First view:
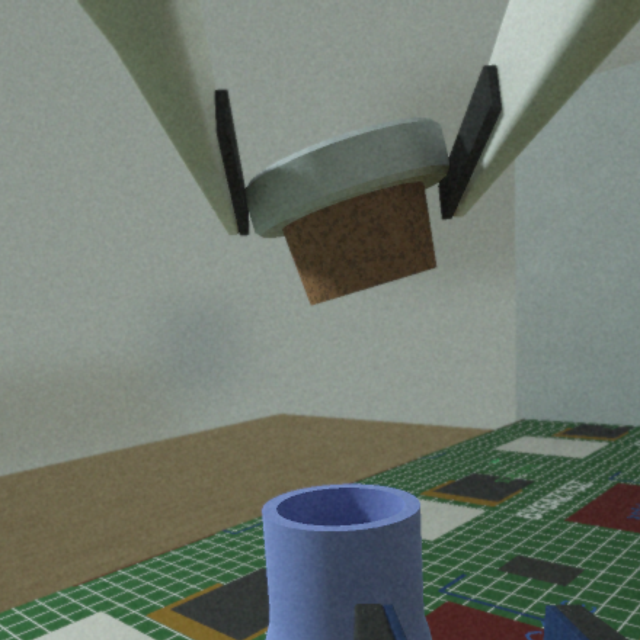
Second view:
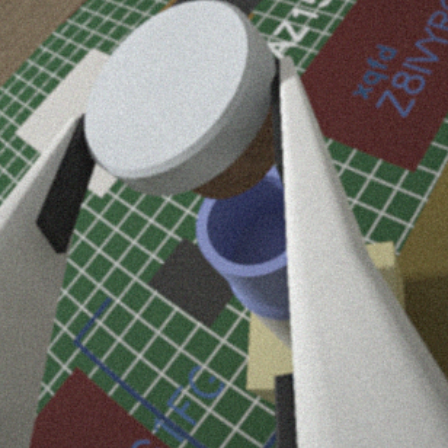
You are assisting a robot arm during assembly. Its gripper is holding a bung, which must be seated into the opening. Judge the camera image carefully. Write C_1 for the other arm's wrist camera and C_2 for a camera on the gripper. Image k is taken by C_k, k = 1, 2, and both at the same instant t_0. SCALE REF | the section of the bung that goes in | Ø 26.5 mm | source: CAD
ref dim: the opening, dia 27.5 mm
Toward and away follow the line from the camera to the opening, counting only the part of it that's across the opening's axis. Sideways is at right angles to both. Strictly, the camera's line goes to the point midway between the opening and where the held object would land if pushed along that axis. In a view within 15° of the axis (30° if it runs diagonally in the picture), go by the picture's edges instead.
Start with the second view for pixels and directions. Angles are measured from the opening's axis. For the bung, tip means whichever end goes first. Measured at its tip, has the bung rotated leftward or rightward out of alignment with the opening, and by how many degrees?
Rightward, 12°

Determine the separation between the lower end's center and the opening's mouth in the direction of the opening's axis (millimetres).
45.1 mm

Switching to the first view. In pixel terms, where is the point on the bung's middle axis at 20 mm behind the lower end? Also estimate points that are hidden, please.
(344, 180)

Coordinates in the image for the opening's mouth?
(340, 504)

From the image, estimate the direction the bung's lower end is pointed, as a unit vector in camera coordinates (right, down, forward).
[0.29, 0.94, 0.18]

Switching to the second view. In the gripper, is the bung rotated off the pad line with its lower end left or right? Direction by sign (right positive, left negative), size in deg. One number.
13

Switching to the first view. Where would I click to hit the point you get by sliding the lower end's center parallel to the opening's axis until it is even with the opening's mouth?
(382, 513)

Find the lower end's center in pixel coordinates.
(372, 286)

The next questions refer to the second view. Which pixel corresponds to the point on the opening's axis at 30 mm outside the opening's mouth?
(216, 162)

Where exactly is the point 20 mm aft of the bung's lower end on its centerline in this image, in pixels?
(173, 91)

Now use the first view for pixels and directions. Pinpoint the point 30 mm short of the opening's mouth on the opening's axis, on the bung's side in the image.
(332, 366)

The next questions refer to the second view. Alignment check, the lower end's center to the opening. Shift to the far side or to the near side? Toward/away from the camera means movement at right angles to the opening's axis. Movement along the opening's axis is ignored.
Far side

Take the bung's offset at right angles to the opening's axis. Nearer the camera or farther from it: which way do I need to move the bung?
Farther from it.

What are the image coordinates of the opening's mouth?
(254, 218)

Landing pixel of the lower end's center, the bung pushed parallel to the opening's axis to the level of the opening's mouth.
(287, 236)

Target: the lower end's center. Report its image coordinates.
(231, 144)

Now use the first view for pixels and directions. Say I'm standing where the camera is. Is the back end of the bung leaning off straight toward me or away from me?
Toward

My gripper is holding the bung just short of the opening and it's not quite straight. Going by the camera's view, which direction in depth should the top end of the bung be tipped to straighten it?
Away from the camera
